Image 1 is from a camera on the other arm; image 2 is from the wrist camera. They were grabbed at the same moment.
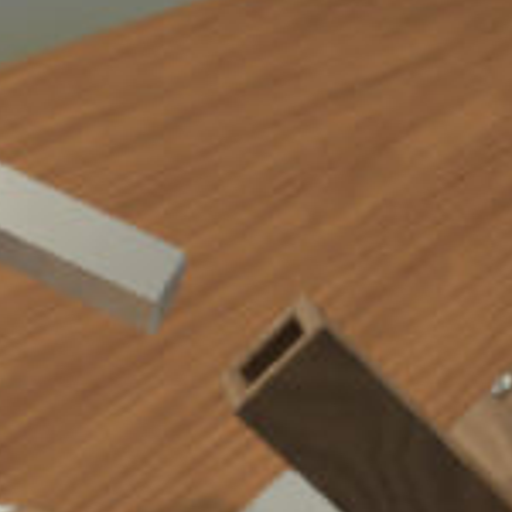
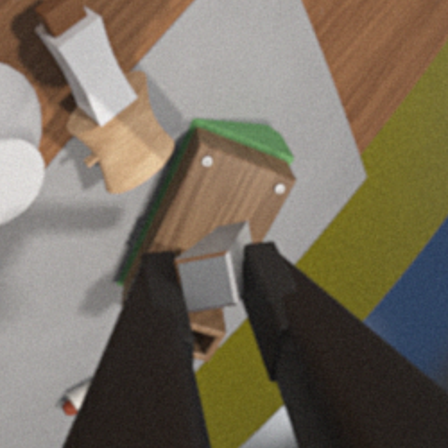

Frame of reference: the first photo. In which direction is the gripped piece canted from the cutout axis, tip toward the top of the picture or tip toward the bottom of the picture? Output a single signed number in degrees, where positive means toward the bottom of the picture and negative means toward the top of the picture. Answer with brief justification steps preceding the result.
Tip at (171, 295)
20 mm back along its center line: (46, 235)
If it were straight, that would be at (70, 199)
The difference has a component of 43.1 px toward the bottom of the picture
At about 7.0 px/mm, that's 43.1 / 7.0 = 6.2 mm
Its back end leans asin(6.2 / 20) = 18° that way, so its tip points toward the top of the picture
Answer: -18
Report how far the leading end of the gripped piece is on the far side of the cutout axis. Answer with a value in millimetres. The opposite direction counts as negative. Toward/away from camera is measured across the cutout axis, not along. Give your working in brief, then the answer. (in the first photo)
The first photo: tip at (171, 295), cutout at (268, 351)
The second photo: tip at (235, 238), cutout at (197, 343)
Let g be the gap along the axis, d the offset away from the first photo's camera, and s the offset downward in the first photo
s ≈ 3.5 mm
In the first photo it looks 15.6 mm out along the axis: 0.96 g + 0.28 d = 15.6
In the second photo it looks -31.9 mm out along the axis: 0.67 g - 0.68 d - 0.28 s = -31.9
Solving: g = 2.3 mm, d = 47.8 mm
Answer: 47.8
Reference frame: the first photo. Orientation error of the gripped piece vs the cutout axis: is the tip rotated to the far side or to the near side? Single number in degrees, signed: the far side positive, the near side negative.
-22
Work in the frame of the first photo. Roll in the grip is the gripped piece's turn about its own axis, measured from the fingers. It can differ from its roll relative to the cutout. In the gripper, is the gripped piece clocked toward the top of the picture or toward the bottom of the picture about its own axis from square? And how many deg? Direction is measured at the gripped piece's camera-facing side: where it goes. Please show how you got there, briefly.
Across its tip, its midline runs from (159, 317) to (184, 274)
Square in the fingers, that would run from (158, 318) to (184, 272)
So it's rolled about 7° toward the top of the picture
Answer: 7 deg up
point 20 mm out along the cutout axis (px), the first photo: (154, 242)
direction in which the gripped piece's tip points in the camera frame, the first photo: [0.90, 0.43, 0.03]
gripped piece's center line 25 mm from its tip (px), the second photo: (230, 246)
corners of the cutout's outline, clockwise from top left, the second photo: (191, 329), (216, 337), (204, 356), (179, 349)
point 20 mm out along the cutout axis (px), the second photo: (200, 382)
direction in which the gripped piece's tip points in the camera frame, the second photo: [0.25, 0.09, 0.96]
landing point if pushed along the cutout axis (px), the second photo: (234, 234)
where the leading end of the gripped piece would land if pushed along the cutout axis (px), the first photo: (183, 306)
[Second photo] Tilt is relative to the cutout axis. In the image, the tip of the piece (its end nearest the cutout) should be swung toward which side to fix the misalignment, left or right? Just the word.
left
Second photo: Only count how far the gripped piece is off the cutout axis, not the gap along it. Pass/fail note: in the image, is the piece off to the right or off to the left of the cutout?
Off to the right
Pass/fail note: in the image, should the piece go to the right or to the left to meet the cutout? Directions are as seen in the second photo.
To the left
